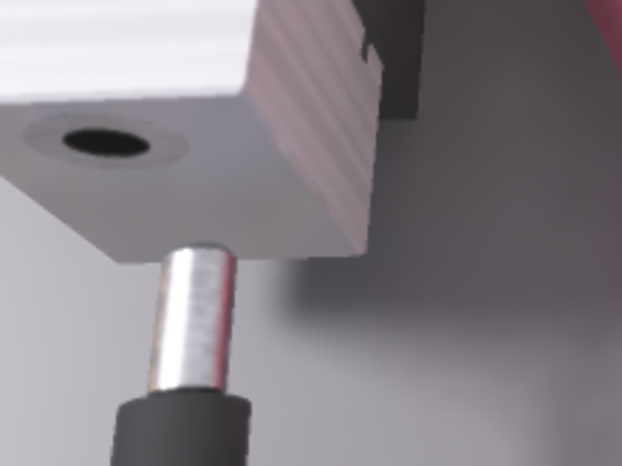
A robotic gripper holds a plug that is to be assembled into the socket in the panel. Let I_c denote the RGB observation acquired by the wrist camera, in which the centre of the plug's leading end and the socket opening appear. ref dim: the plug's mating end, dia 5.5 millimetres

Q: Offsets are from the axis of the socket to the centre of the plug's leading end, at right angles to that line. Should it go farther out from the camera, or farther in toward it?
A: Farther in toward the camera, 8 mm.
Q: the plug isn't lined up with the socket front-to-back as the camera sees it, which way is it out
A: back, away from the camera
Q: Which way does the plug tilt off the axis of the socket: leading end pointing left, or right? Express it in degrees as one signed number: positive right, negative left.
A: -3.4
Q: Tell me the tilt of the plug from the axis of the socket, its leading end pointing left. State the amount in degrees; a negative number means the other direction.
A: +3.4
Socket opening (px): x=106, y=142
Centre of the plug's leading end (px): x=201, y=249
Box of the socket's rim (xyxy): [62, 127, 150, 157]
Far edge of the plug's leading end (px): x=199, y=257
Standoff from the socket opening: 5 mm
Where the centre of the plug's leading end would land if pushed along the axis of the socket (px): x=211, y=187
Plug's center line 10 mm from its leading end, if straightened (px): x=177, y=393
